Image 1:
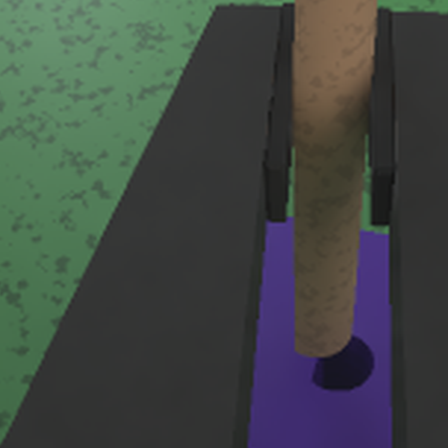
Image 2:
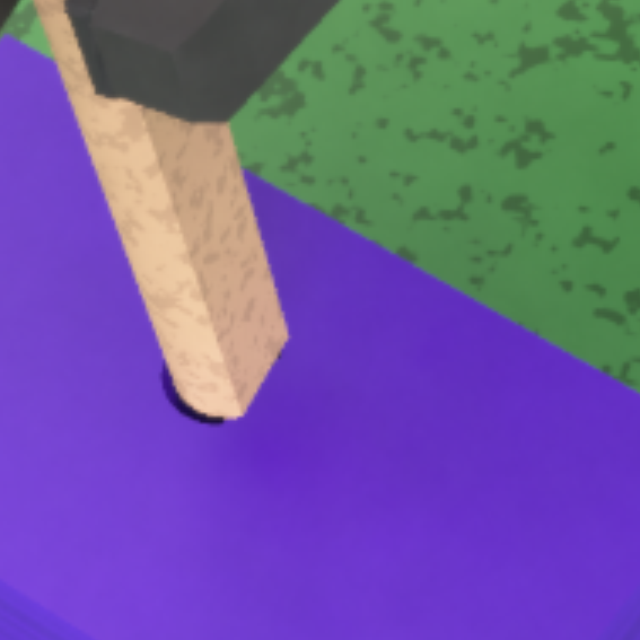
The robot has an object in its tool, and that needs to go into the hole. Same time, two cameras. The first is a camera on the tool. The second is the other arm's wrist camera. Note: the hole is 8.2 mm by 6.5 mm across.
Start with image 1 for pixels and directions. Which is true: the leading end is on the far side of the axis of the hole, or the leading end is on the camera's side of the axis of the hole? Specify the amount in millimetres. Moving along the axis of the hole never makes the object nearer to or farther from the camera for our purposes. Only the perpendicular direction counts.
far side, 1.6 mm
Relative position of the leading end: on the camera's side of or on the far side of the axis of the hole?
far side
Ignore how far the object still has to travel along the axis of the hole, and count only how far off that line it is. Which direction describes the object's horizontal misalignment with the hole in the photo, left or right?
Left
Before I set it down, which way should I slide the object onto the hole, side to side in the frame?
Right
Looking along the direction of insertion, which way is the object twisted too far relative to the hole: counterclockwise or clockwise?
counterclockwise
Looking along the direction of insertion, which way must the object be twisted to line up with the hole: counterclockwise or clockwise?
clockwise
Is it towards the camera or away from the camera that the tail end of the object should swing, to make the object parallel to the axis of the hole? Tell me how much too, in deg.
0°
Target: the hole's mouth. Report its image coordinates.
[338, 361]
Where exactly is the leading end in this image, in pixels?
[316, 327]
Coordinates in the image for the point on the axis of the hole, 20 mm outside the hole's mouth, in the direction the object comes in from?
[344, 264]
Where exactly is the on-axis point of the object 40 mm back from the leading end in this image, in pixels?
[323, 72]
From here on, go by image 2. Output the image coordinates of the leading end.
[234, 364]
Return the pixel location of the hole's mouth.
[223, 371]
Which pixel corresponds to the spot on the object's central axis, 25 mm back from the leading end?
[153, 118]
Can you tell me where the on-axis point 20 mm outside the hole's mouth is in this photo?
[162, 188]
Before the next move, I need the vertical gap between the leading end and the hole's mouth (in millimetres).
4.8 mm
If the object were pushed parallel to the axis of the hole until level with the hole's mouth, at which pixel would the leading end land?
[247, 404]
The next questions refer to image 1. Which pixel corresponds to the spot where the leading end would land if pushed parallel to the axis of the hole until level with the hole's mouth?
[316, 348]
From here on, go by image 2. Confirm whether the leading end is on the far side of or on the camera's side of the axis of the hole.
camera's side
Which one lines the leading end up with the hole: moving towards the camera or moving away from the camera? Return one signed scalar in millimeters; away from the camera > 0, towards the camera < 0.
3.0
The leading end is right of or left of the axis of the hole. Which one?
right
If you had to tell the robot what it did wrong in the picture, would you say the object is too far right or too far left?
I'd say it's too far right.
